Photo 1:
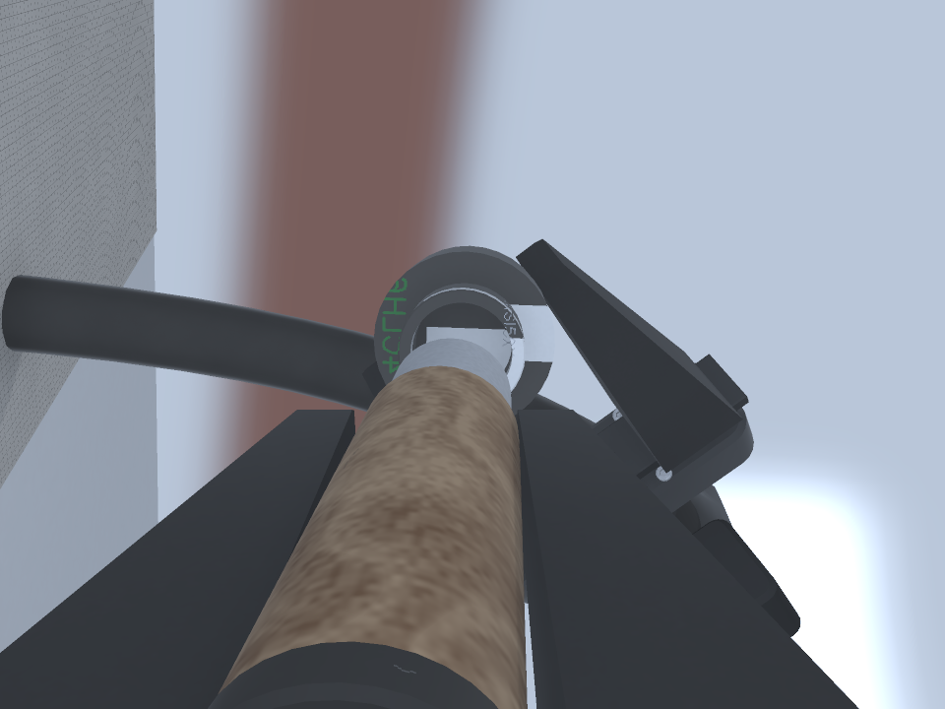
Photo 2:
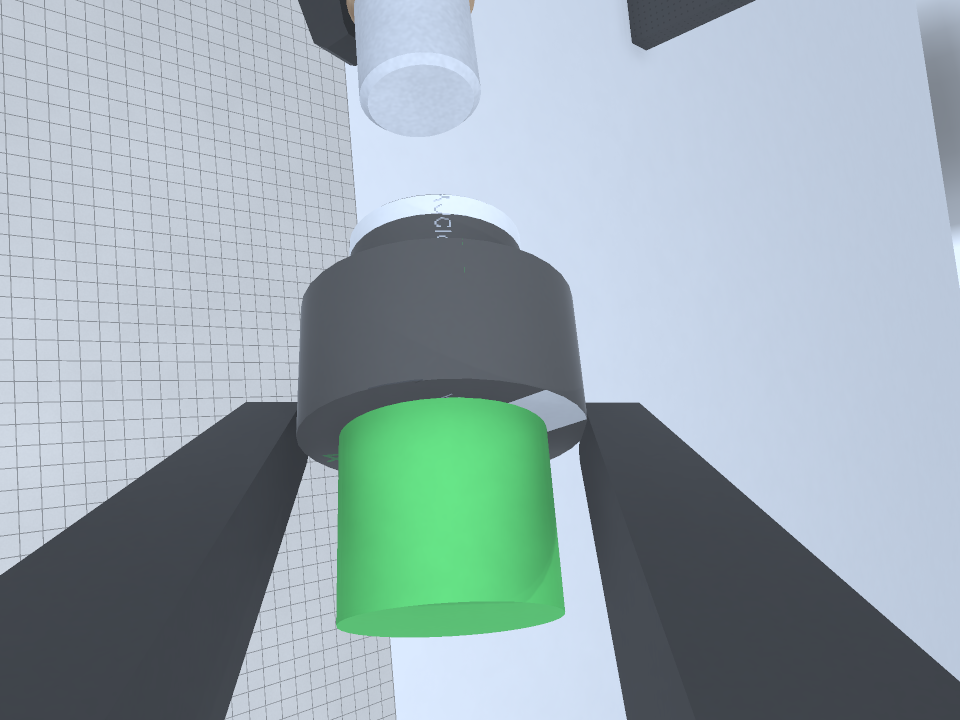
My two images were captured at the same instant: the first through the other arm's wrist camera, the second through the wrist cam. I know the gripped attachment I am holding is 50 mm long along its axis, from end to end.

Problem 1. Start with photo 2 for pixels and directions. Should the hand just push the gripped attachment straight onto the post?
Not yet. Tilt the gripped attachment's rear end 3° right and 3° to the far side, pivoting on its leading end. Then push it straight on.
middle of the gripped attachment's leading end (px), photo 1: (461, 353)
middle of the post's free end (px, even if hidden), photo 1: (451, 394)
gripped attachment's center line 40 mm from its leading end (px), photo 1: (470, 319)
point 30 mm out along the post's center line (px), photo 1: (462, 345)
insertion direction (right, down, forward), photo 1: [-0.05, 0.26, -0.97]
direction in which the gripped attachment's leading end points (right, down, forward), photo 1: [-0.04, 0.19, -0.98]
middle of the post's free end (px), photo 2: (421, 103)
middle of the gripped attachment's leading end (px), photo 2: (435, 244)
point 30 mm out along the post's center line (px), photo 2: (438, 280)
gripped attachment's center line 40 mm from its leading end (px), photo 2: (447, 534)
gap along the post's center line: 24 mm
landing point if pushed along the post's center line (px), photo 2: (421, 102)
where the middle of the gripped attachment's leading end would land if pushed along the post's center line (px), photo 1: (451, 394)

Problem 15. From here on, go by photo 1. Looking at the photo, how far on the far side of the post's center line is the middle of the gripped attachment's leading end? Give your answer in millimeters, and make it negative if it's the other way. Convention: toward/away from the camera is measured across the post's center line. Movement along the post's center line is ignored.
0
